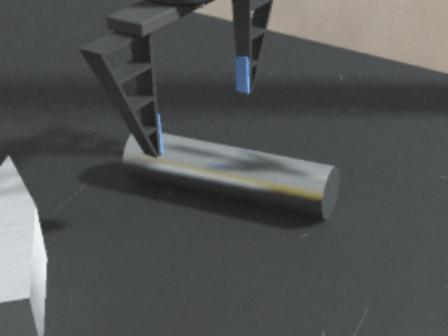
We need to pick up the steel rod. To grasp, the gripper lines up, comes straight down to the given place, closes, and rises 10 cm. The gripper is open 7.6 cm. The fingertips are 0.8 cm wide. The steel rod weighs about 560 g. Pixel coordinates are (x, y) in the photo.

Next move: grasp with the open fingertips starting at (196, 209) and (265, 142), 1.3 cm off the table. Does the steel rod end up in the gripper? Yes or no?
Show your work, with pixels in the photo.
Way in: clear.
The fingers overlap it by 1.5 cm from their tips.
Width at the pads: 2.8 cm
Once gripped, the pads press on it head-on.
Weight: about 560 g
Center of mass: (229, 172), 0.2 cm horizontally from the middle of where it's gripped
The pads can hold that.
Answer: Yes
